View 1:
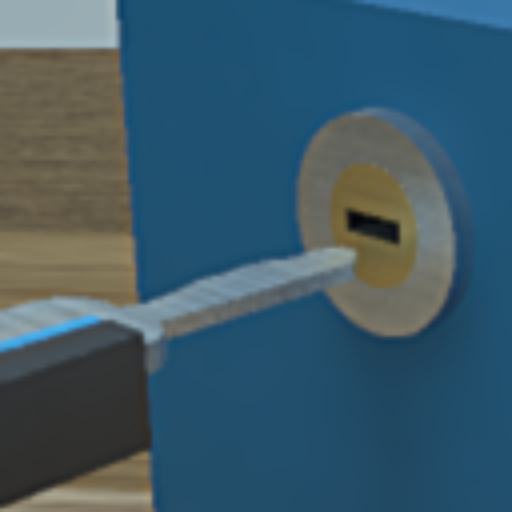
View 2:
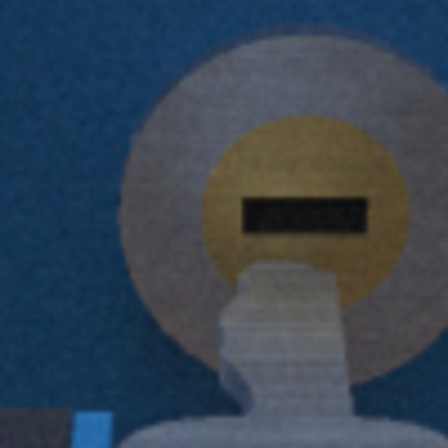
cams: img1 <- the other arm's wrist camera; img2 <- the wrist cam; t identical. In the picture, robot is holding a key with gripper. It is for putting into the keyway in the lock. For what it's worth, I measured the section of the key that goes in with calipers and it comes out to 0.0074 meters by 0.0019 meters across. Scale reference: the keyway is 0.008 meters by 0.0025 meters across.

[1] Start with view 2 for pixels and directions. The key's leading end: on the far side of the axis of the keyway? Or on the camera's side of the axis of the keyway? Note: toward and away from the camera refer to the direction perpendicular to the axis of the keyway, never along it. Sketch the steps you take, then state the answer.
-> View 2: tip at (274, 274), keyway at (305, 215)
View 1: tip at (349, 257), keyway at (373, 226)
Let g be the gap along the axis, d the offset away from view 2's camera, and s the offset to the right in view 2
s ≈ -2.3 mm
In view 2 it looks 3.5 mm out along the axis: 0.3 g + 0.95 d + 0.02 s = 3.5
In view 1 it looks 3.3 mm out along the axis: 0.76 g + 0.18 d - 0.63 s = 3.3
Solving: g = 1.7 mm, d = 3.2 mm
Answer: Far side
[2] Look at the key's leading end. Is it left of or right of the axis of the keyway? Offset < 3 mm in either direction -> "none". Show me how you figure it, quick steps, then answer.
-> Tip at (274, 274), keyway at (305, 215)
Gap along the axis ≈ 1.6 mm
Pushed straight in, it lands at (274, 266)
Its miss has a component of 36.3 px left
Scale that way ≈ 15.65 px/mm
Offset = 36.3 / 15.65 = 2.3 mm
Answer: none
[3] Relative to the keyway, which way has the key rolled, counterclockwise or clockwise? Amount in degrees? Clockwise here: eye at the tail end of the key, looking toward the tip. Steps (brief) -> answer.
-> Across its tip, its midline runs from (257, 274) to (292, 274)
Matched to the keyway, that would run from (257, 274) to (292, 274)
So it's rolled about 0°
Answer: 0°
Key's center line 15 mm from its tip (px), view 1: (239, 291)
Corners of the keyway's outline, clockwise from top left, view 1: (346, 207), (399, 222), (400, 245), (347, 230)
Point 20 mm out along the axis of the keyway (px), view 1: (224, 270)
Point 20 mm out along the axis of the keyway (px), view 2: (318, 320)
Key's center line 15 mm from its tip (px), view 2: (280, 355)
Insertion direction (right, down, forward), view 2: [0.00, -0.25, 0.97]
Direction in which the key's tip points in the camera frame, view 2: [0.01, -0.25, 0.97]
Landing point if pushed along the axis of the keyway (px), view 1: (361, 253)
